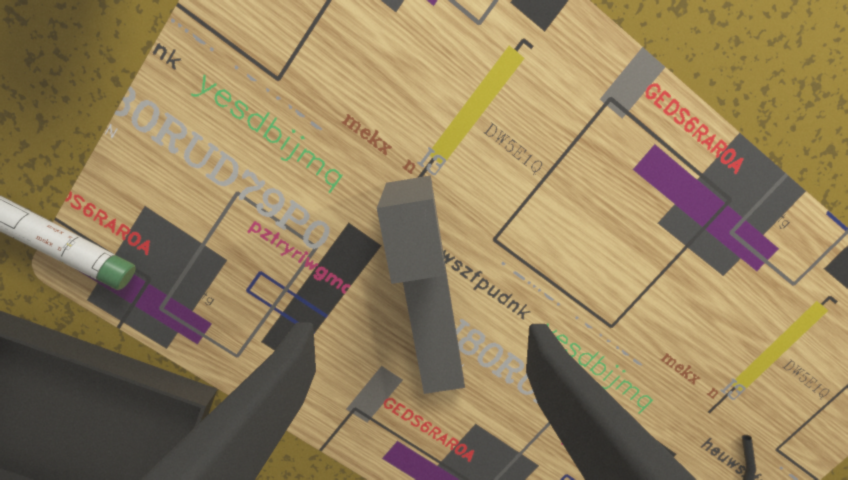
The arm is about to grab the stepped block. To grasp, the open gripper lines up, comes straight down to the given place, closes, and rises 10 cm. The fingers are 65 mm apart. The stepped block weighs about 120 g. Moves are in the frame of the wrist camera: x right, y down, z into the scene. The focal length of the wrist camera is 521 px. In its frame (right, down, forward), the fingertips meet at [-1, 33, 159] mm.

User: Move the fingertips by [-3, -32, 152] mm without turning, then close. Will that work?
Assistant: Yes.
